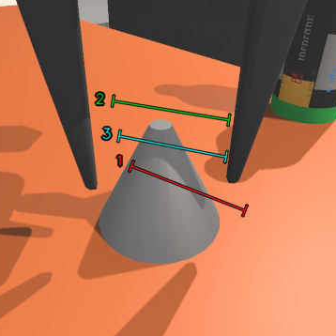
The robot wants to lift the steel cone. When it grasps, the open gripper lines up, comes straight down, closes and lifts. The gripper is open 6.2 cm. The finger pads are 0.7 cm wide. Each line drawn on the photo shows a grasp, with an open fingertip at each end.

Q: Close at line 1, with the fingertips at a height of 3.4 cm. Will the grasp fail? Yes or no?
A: Yes
